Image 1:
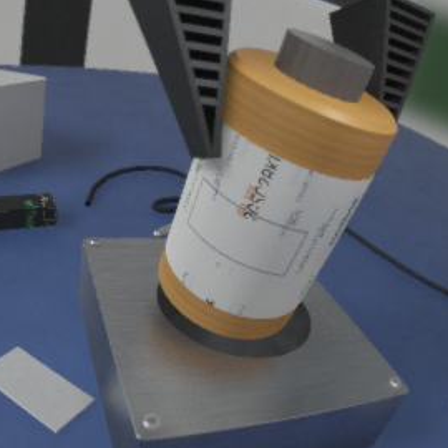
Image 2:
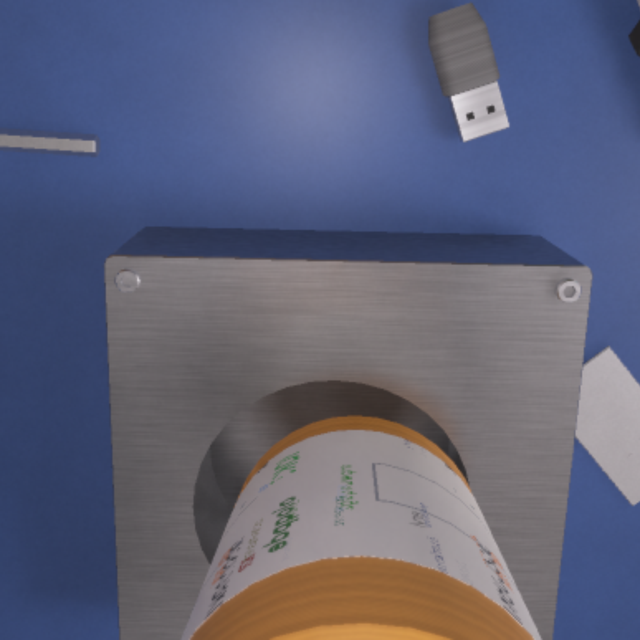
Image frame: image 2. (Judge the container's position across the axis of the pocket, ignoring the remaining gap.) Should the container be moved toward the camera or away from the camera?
toward the camera

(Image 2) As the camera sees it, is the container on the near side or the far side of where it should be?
the far side

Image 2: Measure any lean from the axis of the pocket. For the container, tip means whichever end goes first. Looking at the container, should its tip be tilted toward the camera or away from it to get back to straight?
toward

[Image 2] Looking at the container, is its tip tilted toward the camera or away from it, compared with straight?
away

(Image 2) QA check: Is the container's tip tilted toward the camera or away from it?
The tip is tilted 11° away from the camera.

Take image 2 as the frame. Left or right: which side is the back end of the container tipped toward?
Left

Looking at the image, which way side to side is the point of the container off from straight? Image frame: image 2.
Right

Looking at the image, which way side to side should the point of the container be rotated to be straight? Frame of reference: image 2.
Left

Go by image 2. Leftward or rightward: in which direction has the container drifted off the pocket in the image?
Rightward

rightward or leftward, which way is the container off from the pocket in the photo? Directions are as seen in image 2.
rightward
